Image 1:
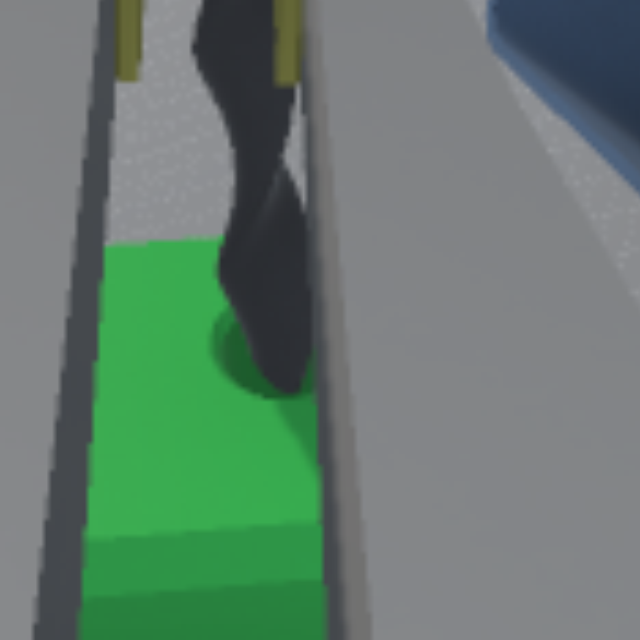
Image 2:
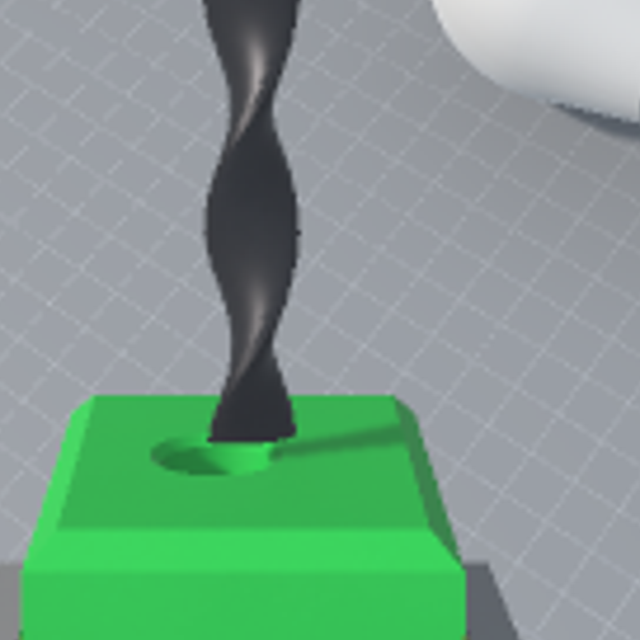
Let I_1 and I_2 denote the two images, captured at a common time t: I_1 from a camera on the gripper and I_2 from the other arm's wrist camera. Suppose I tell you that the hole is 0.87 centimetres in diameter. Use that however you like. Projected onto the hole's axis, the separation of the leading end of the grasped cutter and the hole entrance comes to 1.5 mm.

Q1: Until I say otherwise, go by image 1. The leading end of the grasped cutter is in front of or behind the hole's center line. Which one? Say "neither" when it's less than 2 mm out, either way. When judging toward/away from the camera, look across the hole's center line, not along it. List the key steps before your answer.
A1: Image 1: leading end at [275, 356], hole at [279, 341]
Image 2: leading end at [252, 436], hole at [215, 453]
Let g be the gap along the axis, d the offset away from image 1's camera, and s the offset to the right in image 1
s ≈ -0.3 mm
In image 1 it looks -0.9 mm out along the axis: 0.72 g + 0.69 d = -0.9
In image 2 it looks 2.8 mm across the axis (right is positive): -1.0 d + 0.08 s = 2.8
Solving: g = 1.5 mm, d = -2.8 mm
Answer: in front
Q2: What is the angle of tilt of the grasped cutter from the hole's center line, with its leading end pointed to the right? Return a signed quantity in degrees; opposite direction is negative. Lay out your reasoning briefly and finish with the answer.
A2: Leading end at [275, 356]
20 mm back along its center line: [251, 116]
If it were straight, that would be at [265, 116]
The difference has a component of 14.2 px to the left
At about 14.27 px/mm, that's 14.2 / 14.27 = 1.0 mm
Its back end leans asin(1.0 / 20) = 3° that way, so its leading end points to the right
Answer: 3
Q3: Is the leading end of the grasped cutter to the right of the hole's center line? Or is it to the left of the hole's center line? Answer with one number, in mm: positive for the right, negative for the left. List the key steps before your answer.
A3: Leading end at [275, 356], hole at [279, 341]
Gap along the axis ≈ 1.5 mm
Pushed straight in, it lands at [276, 373]
Its miss has a component of 4.6 px to the left
Scale that way ≈ 13.69 px/mm
Offset = 4.6 / 13.69 = 0.3 mm
Answer: -0.3
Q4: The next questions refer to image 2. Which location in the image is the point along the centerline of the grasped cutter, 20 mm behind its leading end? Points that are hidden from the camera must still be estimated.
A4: [251, 183]
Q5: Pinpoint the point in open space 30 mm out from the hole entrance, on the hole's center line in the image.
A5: [214, 68]
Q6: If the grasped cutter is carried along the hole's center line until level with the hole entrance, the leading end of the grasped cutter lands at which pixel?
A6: [252, 456]
